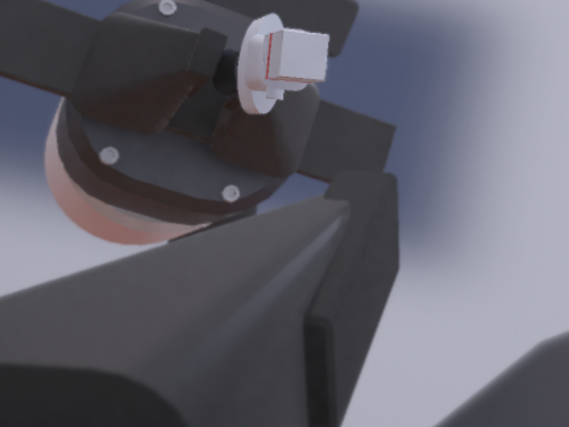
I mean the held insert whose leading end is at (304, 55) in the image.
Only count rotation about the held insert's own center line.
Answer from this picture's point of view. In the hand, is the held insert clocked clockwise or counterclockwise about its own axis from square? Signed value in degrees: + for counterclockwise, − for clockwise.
14.5
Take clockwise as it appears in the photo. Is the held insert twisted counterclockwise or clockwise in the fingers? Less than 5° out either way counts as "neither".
counterclockwise
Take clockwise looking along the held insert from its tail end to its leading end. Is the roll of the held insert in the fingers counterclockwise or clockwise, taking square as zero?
clockwise
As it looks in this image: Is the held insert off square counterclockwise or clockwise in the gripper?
counterclockwise
